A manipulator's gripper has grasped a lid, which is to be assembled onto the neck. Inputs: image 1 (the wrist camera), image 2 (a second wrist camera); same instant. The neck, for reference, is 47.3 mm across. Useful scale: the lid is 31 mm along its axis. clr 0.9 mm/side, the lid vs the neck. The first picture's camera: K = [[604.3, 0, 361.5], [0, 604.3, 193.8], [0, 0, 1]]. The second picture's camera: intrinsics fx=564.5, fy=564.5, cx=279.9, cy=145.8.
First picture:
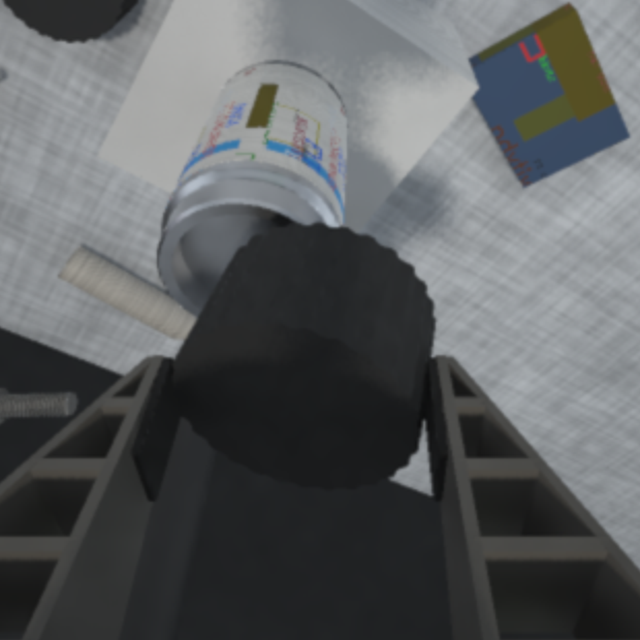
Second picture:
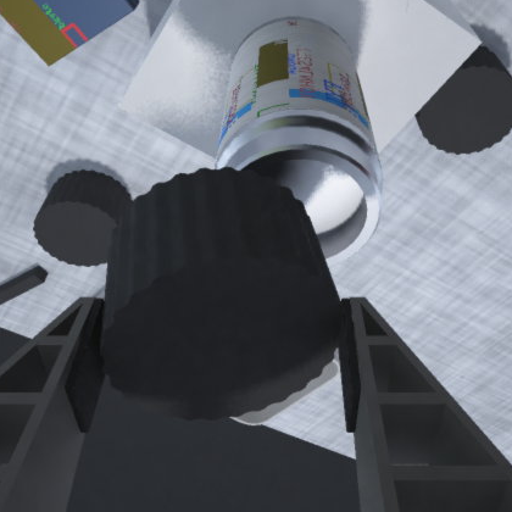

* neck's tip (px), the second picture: (299,214)
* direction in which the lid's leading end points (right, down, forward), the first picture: [0.19, -0.55, 0.81]
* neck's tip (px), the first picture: (244,273)
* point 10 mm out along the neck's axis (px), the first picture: (238,299)
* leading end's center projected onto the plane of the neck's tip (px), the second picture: (218,215)

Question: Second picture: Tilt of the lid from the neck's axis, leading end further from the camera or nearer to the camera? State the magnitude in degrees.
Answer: further, 1.4°
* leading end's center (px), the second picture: (214,250)
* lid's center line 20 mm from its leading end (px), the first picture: (306,372)
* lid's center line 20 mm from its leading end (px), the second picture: (222,308)

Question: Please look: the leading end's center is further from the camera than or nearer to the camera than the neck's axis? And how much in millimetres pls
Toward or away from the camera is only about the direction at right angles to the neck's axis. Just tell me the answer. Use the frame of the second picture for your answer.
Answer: further, 1.7 mm

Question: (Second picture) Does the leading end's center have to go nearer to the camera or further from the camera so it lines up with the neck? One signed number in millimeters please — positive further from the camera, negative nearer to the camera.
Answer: -1.7
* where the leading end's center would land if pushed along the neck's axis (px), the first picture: (330,271)
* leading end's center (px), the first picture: (327,308)
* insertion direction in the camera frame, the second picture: [0.00, -0.55, 0.83]

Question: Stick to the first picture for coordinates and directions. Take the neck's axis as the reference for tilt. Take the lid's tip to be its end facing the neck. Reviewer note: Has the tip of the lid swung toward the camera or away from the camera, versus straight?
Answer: The tip has swung 2.8° toward the camera.
